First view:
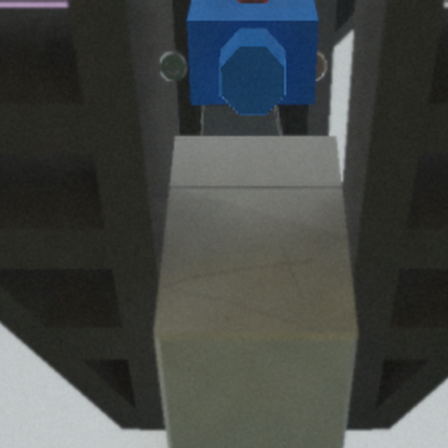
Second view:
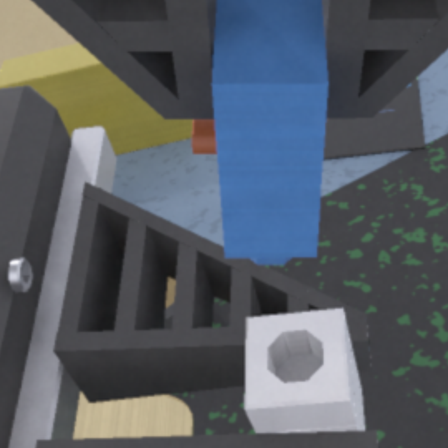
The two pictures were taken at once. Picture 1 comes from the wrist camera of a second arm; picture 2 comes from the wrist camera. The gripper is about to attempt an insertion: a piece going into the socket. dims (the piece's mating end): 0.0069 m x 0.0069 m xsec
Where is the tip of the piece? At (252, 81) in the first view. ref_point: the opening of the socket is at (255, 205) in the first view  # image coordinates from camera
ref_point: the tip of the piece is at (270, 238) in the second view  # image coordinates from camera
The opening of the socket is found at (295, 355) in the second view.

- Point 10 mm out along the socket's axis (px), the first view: (255, 142)
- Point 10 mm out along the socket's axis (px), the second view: (281, 314)
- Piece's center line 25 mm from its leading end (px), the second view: (269, 53)
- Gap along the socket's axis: 24.3 mm
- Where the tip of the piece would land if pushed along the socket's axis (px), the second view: (306, 352)
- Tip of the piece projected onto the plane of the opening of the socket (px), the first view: (252, 219)
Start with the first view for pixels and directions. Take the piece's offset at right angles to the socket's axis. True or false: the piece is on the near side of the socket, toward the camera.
False
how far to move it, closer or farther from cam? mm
closer, 1.4 mm
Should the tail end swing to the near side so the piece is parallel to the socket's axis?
Yes
